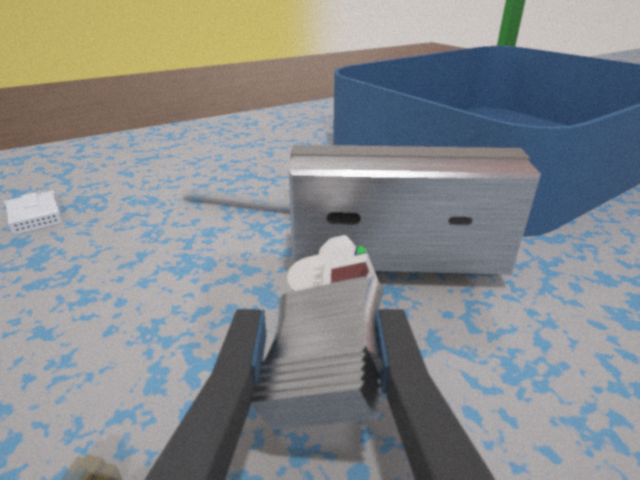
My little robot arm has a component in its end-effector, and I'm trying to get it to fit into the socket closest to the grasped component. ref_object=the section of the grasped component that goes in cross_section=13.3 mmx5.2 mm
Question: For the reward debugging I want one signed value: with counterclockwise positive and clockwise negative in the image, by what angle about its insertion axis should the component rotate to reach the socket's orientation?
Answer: -21°

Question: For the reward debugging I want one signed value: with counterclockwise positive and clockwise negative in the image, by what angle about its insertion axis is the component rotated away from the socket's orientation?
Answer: 21°

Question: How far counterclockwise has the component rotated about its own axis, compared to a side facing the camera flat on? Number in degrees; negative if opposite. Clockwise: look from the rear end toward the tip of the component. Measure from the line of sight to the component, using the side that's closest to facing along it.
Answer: 27

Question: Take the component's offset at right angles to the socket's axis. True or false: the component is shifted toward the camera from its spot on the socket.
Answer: False

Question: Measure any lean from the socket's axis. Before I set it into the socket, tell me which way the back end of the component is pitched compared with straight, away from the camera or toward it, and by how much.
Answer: Away from the camera by 4°

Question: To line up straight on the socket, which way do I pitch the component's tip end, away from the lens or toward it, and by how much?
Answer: Away from the lens, 4°

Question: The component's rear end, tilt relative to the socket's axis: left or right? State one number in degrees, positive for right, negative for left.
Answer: -5

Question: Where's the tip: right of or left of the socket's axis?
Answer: Left

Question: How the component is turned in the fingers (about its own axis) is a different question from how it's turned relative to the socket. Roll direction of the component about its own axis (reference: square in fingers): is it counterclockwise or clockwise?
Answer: Counterclockwise
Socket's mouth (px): (343, 218)
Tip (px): (338, 240)
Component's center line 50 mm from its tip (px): (322, 344)
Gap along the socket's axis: 12.1 mm
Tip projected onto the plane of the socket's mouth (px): (338, 223)
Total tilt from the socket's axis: 6°
